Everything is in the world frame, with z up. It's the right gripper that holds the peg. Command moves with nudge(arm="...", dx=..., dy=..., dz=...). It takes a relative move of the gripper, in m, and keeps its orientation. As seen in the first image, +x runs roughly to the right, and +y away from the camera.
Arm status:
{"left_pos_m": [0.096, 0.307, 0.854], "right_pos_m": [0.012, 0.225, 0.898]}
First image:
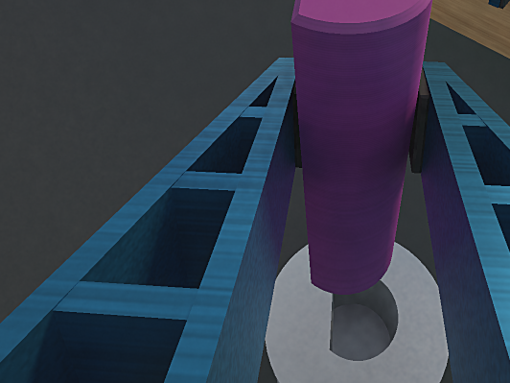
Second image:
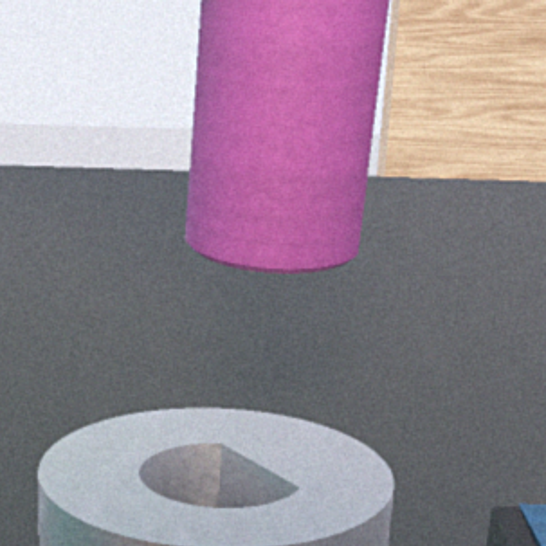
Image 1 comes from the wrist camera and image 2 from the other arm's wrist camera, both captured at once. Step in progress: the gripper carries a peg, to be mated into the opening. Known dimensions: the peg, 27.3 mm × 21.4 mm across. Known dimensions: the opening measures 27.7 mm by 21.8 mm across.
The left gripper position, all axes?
[0.096, 0.307, 0.854]
